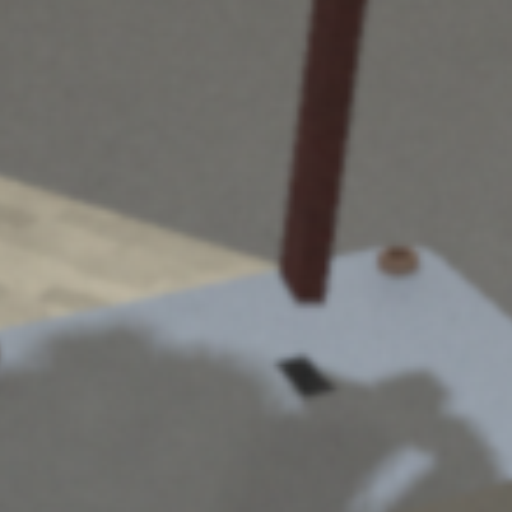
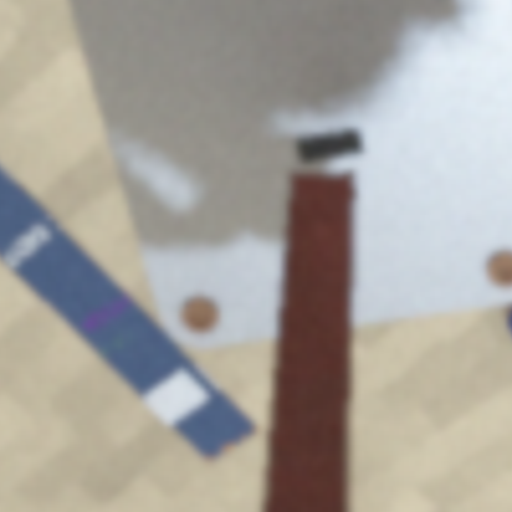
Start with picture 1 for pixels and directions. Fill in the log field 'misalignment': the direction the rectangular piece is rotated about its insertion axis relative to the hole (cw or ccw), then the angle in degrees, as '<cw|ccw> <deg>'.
cw 8
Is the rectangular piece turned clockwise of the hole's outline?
Yes.
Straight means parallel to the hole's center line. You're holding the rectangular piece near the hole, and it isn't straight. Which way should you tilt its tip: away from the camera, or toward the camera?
away
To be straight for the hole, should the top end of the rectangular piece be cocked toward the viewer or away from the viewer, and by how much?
Toward the viewer, 3°
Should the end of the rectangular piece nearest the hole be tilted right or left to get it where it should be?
right
